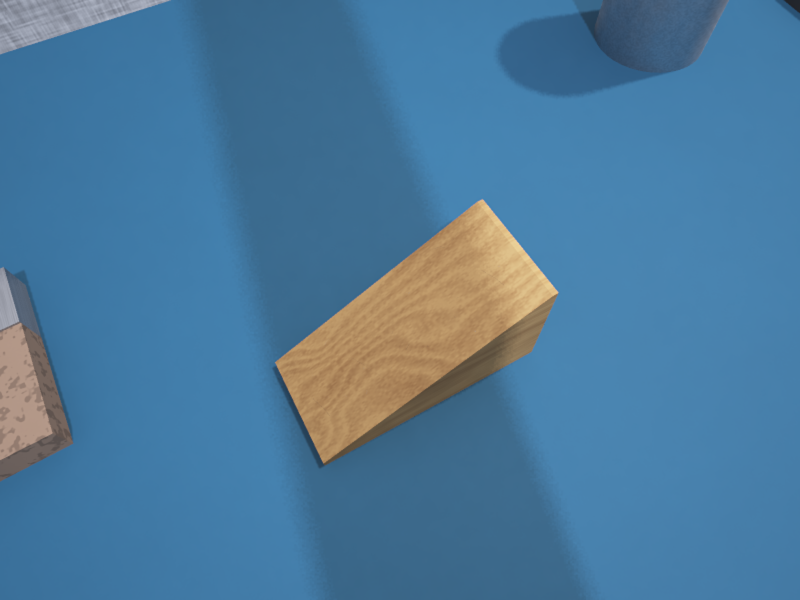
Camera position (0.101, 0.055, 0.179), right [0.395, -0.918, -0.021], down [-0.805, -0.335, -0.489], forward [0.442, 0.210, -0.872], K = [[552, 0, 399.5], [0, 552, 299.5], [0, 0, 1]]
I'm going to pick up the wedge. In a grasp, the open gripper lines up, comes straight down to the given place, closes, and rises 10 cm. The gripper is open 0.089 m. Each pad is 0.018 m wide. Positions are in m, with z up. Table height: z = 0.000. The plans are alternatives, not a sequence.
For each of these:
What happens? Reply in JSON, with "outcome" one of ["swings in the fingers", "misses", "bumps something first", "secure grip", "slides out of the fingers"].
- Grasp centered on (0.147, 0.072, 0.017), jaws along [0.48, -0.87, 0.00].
{"outcome": "slides out of the fingers"}
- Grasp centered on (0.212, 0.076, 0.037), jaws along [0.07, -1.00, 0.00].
{"outcome": "slides out of the fingers"}
